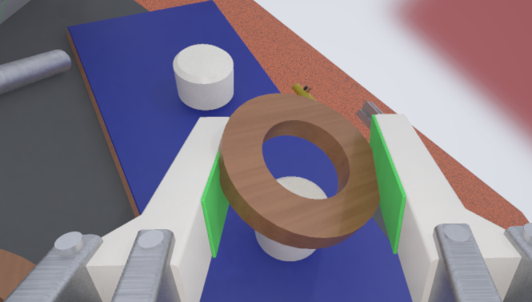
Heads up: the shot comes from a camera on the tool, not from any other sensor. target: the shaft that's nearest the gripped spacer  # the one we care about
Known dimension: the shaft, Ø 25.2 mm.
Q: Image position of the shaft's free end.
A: (294, 205)
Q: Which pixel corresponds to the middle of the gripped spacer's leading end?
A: (297, 171)
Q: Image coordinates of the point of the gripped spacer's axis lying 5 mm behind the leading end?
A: (304, 162)
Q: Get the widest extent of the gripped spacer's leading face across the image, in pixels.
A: 164
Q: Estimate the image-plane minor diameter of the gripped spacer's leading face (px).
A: 126
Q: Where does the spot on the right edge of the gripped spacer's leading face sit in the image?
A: (368, 199)
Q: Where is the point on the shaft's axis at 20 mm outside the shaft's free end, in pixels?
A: (302, 171)
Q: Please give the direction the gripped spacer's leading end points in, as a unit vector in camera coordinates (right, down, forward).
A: [-0.38, 0.57, 0.73]
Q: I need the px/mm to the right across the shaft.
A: 3.0
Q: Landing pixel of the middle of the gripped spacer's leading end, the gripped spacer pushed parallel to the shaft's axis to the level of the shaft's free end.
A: (291, 198)
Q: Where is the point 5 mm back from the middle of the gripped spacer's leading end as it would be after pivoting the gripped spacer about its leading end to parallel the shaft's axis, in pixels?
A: (299, 161)
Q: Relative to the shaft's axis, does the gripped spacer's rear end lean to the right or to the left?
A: right
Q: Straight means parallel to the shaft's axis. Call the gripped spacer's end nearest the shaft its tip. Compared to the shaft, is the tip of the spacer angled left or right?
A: Left.
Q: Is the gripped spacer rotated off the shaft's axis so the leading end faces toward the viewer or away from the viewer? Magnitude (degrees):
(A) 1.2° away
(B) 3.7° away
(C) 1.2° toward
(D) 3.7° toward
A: D
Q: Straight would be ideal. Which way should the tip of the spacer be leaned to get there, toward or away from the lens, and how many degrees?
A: Away from the lens, 3.7°
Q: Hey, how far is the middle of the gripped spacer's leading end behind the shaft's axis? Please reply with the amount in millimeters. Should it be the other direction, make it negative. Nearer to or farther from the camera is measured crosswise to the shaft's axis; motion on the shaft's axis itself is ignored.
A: 2
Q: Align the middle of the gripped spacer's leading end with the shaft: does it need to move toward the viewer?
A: yes
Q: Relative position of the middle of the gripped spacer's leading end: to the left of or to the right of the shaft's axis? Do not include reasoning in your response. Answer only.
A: left
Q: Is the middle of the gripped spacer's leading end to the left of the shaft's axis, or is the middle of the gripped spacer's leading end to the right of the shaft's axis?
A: left
